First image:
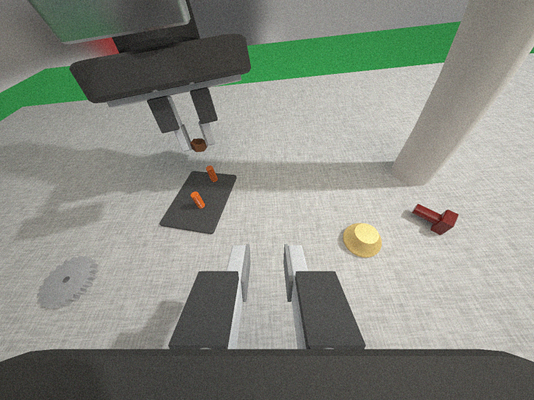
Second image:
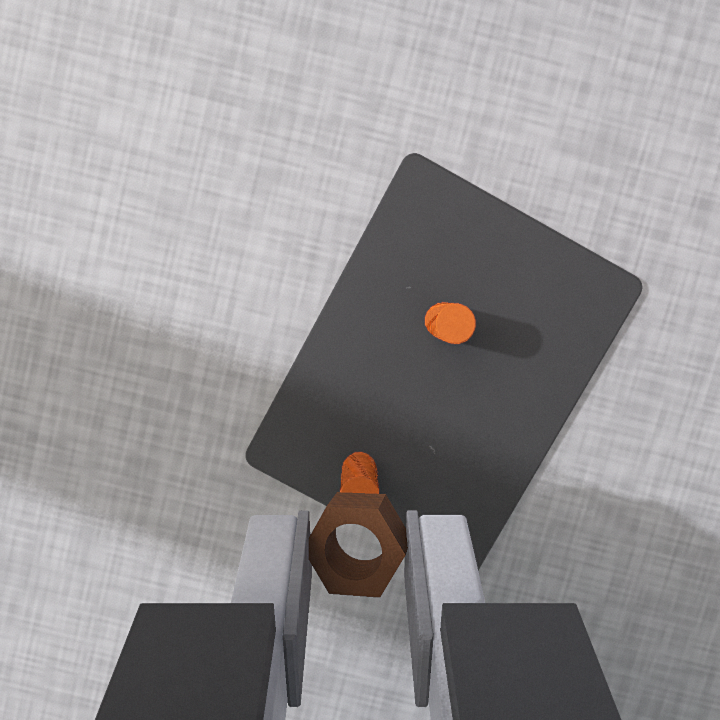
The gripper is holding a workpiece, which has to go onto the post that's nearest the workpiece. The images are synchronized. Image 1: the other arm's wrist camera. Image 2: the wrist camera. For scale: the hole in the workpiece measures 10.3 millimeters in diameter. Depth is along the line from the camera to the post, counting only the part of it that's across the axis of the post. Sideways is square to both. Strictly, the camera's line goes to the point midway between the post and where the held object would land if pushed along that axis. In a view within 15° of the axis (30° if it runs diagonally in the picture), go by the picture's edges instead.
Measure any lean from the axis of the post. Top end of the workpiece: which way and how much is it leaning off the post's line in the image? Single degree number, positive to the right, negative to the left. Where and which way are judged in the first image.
12°
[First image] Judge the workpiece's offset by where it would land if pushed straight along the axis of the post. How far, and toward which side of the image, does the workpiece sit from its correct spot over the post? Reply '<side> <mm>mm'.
left 1mm
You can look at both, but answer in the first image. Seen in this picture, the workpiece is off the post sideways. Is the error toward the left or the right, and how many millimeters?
Toward the left, 1 mm
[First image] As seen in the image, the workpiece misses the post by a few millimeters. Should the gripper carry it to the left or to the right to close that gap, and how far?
To the right, 1 mm
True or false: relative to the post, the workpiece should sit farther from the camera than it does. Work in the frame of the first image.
True
